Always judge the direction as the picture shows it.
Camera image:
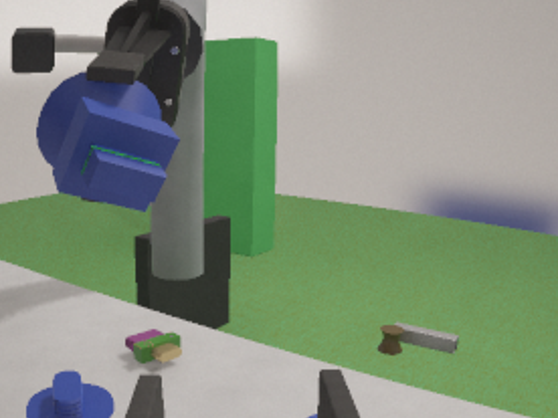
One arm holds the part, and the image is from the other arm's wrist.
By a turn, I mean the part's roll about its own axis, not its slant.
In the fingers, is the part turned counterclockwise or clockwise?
Clockwise
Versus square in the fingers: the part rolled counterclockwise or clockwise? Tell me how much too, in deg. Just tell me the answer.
Clockwise, 19°
